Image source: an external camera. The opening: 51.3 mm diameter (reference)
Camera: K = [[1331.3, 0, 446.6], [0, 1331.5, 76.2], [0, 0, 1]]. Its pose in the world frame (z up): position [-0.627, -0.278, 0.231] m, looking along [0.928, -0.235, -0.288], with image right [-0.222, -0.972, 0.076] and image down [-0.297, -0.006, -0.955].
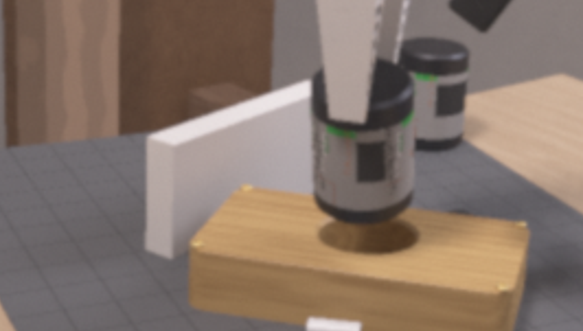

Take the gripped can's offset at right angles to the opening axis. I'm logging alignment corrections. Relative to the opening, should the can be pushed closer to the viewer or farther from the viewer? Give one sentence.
It should be pushed farther from the viewer.

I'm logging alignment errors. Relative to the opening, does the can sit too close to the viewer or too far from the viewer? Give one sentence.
It sits too close to the viewer.

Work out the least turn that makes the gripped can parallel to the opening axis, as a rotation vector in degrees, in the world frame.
[6, 12, 0]

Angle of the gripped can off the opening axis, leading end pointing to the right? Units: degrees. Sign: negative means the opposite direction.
3

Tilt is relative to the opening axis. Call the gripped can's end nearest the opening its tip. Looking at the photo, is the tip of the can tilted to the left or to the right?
To the right.

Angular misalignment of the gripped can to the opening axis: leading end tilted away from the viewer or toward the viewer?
Away

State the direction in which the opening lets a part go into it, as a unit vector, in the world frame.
[0.00, 0.00, -1.00]

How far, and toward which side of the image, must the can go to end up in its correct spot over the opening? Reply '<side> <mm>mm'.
right 3.0mm

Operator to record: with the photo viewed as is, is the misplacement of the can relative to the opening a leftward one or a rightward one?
Leftward

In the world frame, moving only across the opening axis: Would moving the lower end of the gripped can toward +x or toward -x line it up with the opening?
+x
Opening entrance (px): (367, 232)
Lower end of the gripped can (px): (363, 197)
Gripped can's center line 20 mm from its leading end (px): (363, 164)
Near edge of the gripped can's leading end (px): (362, 225)
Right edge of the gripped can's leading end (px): (409, 198)
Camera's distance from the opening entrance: 69.8 cm
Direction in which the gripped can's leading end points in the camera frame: [-0.02, 0.87, 0.50]
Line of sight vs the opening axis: 66 degrees
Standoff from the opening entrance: 25.2 mm
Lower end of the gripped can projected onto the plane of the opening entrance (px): (360, 243)
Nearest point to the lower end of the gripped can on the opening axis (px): (370, 187)
